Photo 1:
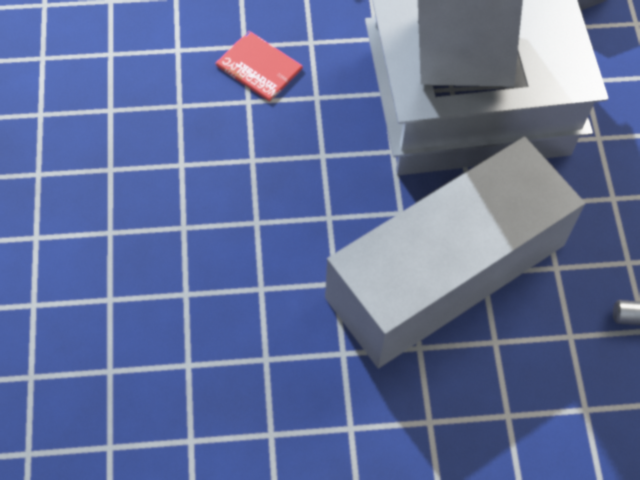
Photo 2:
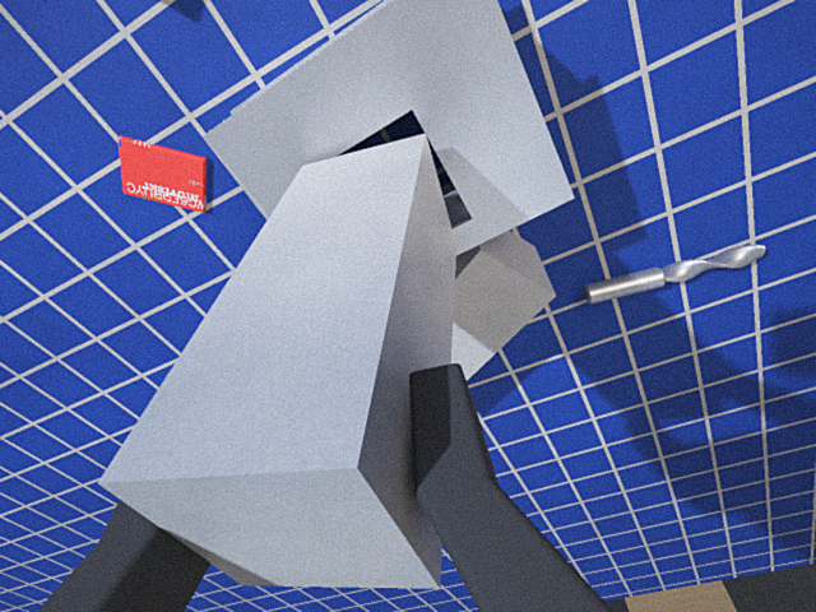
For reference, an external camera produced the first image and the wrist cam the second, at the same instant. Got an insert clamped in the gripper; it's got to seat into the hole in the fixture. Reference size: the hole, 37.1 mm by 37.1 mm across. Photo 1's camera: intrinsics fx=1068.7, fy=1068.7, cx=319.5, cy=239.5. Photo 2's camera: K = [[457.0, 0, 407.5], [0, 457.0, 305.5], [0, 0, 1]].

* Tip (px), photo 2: [383, 207]
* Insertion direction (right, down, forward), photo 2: [0.00, -0.61, 0.79]
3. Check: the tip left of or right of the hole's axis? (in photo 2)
Left
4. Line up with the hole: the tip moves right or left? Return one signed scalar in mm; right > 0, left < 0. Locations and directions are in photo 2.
+2
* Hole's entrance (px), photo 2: [389, 199]
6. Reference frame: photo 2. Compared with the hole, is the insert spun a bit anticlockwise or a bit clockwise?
clockwise
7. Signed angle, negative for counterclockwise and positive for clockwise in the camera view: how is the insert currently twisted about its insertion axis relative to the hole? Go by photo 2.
14°
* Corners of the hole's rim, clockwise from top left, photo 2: [301, 177], [412, 109], [472, 218], [371, 270]
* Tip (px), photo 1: [468, 47]
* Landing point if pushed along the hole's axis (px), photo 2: [383, 201]
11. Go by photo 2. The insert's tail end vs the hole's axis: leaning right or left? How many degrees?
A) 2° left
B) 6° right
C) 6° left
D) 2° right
C
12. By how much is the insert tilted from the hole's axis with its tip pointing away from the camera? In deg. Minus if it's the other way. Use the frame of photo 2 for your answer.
-4
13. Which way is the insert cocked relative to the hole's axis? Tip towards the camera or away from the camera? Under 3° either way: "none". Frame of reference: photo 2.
Towards
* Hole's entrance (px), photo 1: [472, 53]
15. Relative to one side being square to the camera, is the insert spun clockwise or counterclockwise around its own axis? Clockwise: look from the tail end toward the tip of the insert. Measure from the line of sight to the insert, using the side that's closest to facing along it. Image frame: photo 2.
Counterclockwise
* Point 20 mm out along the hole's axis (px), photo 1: [480, 21]
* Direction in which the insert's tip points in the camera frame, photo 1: [0.11, 0.43, 0.90]
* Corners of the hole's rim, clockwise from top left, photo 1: [417, 21], [507, 11], [529, 87], [435, 97]
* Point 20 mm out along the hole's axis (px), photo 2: [387, 231]
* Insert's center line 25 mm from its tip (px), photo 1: [470, 7]
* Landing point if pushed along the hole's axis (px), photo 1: [467, 53]
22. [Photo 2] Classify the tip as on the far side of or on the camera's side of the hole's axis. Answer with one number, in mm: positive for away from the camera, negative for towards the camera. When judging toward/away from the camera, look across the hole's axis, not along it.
+1
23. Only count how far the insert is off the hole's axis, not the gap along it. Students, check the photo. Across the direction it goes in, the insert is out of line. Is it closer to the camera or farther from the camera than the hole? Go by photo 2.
Farther
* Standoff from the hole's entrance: 4 mm
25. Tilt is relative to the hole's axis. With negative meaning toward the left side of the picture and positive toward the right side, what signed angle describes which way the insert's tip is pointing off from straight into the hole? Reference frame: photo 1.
+7°
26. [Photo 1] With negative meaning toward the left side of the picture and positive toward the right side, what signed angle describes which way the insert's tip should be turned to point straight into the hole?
-7°
